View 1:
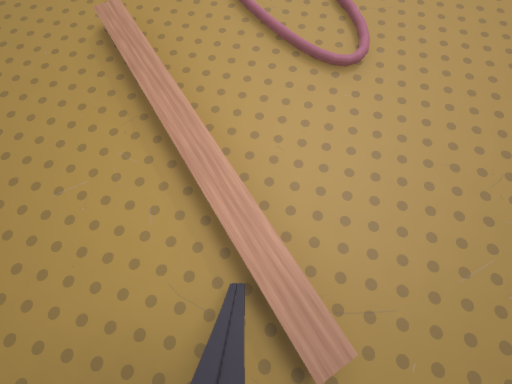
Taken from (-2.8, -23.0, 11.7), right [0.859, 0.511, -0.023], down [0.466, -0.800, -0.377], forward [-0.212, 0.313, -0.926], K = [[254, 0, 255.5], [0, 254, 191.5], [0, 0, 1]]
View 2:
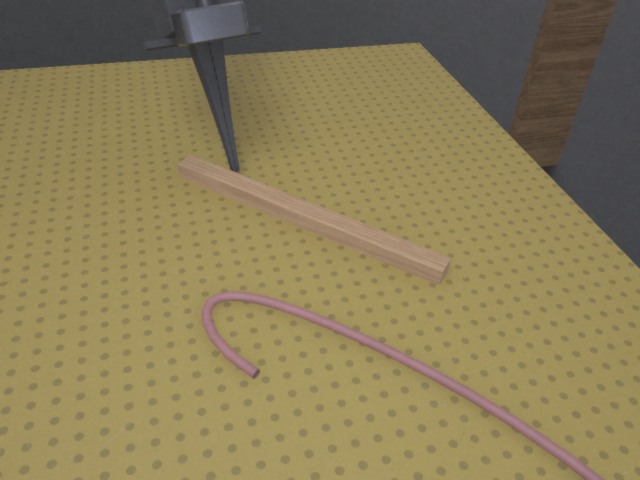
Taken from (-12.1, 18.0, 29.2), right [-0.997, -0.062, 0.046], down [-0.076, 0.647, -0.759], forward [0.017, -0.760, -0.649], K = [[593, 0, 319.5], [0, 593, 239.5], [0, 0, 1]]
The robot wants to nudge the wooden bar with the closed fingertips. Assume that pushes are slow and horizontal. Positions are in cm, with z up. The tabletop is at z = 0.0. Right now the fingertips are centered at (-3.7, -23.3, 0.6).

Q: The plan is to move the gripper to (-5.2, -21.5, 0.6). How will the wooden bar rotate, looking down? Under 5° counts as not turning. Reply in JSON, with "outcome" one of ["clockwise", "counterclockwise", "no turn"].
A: {"outcome": "no turn"}

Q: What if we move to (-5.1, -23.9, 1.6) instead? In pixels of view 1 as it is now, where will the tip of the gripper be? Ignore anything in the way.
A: (198, 283)
